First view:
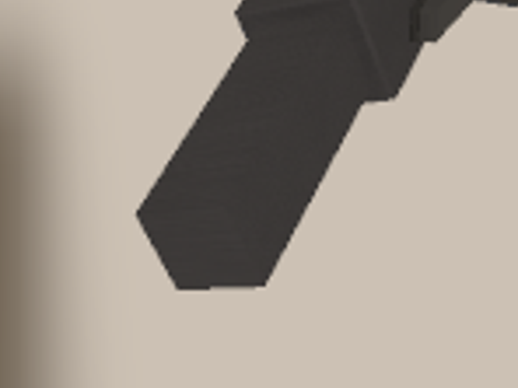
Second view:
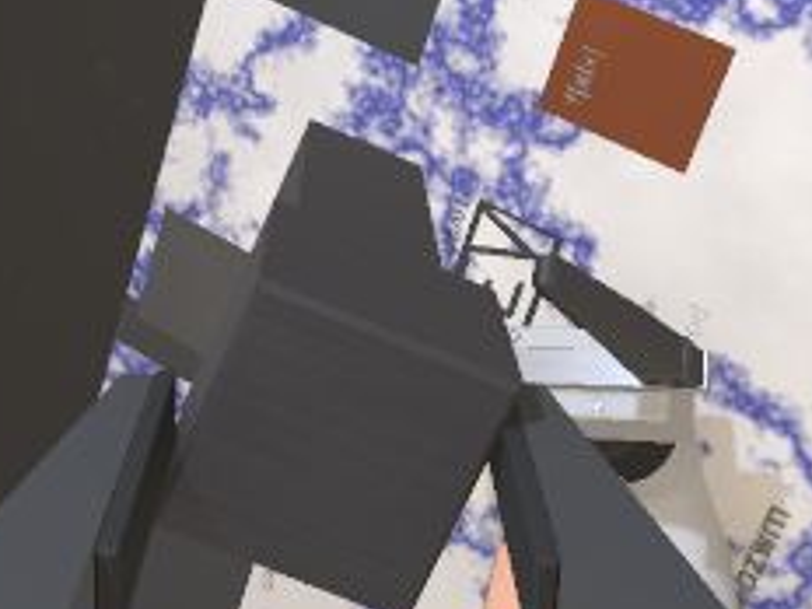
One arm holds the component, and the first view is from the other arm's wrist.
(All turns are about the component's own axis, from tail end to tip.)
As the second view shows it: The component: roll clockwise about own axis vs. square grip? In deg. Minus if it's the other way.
22
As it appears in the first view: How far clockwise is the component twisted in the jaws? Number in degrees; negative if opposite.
-22
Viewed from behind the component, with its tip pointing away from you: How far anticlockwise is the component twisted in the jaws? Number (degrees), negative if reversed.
-22
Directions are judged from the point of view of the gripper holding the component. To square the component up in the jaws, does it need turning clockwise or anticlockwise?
Anticlockwise
